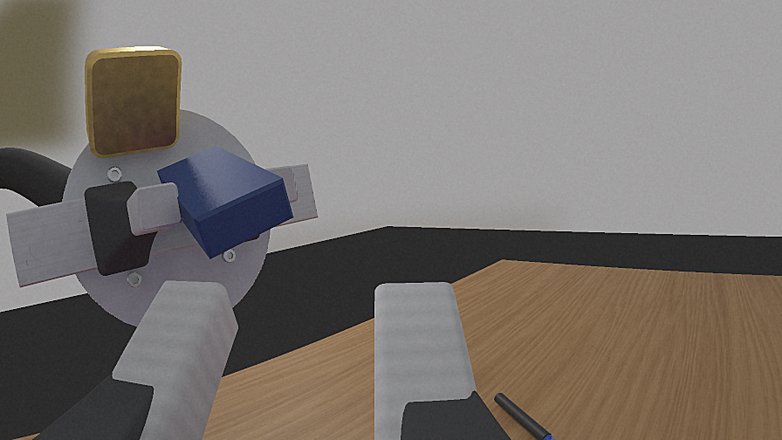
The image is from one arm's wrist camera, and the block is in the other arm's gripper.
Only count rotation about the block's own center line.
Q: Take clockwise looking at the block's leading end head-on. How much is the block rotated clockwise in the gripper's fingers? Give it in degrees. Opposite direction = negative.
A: -16
